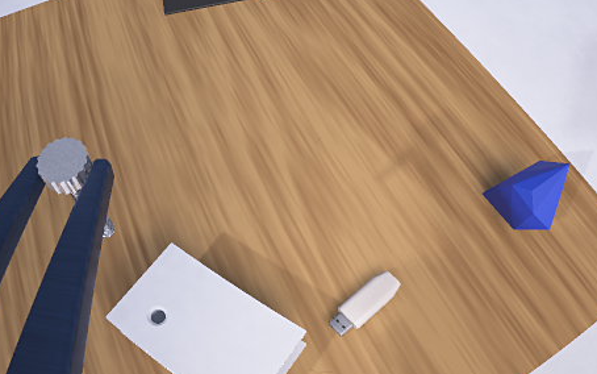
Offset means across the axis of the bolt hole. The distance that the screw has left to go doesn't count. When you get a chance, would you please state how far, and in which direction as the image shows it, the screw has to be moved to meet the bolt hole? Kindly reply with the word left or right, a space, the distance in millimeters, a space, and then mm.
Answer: left 4.7 mm
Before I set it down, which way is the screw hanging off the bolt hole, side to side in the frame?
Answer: Right
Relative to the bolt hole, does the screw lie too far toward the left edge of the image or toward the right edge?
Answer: It lies too far toward the right edge.
